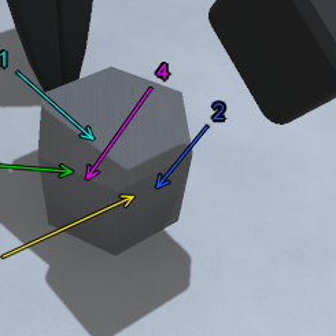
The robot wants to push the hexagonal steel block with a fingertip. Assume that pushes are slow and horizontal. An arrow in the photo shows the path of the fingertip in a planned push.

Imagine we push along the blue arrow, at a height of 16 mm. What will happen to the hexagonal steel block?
It slides, and turns clockwise by about 35° (seen from above).
